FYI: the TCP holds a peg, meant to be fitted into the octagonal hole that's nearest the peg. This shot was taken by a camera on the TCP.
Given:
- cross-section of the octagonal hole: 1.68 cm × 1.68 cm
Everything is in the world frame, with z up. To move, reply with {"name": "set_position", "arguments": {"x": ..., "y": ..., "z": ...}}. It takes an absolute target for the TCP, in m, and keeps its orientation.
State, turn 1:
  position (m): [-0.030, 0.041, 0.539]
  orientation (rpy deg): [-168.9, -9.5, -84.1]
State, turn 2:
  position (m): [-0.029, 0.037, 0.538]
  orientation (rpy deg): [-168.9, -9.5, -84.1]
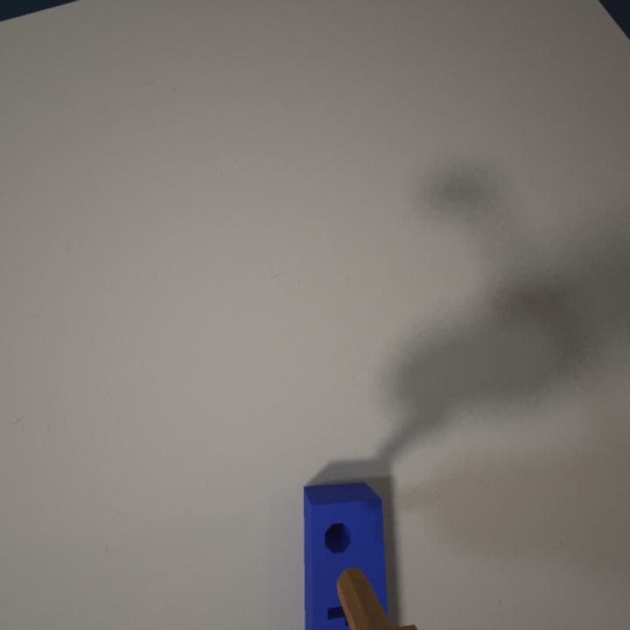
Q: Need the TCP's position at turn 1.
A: [-0.030, 0.041, 0.539]
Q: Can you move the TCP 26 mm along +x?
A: {"name": "set_position", "arguments": {"x": -0.003, "y": 0.037, "z": 0.538}}
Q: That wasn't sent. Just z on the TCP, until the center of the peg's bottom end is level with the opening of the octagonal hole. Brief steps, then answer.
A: Now at [-0.029, 0.037, 0.538]
Move by [0.000, 0.000, -0.046]
x: -0.029 + 0.000 = -0.029
y: 0.037 + 0.000 = 0.037
z: 0.538 - 0.046 = 0.492
So: {"name": "set_position", "arguments": {"x": -0.029, "y": 0.037, "z": 0.492}}
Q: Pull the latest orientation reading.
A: [-168.9, -9.5, -84.1]
